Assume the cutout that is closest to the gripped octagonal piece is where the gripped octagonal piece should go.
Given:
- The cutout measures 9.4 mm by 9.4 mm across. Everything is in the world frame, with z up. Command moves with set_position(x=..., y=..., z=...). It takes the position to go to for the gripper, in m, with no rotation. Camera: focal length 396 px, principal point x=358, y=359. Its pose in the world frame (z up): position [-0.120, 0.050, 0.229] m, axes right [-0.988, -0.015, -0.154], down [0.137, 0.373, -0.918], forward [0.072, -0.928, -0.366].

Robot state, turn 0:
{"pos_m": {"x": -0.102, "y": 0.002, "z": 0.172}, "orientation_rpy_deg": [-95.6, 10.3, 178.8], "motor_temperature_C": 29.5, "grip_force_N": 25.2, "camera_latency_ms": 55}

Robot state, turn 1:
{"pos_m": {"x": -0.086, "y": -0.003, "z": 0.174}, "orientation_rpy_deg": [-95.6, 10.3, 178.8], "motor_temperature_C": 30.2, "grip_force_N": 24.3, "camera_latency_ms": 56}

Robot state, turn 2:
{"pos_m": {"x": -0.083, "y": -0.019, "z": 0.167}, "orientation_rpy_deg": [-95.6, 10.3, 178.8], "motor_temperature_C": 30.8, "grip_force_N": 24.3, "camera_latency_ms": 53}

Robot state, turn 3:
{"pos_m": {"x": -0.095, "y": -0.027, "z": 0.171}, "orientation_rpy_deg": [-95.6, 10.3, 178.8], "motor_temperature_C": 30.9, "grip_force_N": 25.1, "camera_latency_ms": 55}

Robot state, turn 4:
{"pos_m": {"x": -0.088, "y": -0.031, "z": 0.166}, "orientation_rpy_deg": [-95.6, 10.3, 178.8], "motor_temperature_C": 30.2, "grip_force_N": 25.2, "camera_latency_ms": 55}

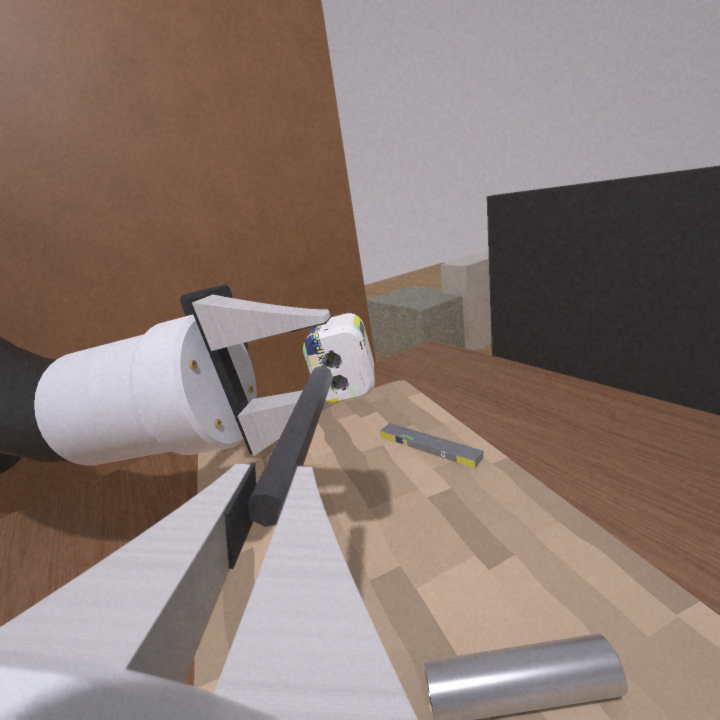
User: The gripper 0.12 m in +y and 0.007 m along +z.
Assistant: set_position(x=-0.088, y=0.089, z=0.173)
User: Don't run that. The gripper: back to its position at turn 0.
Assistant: set_position(x=-0.102, y=0.002, z=0.172)
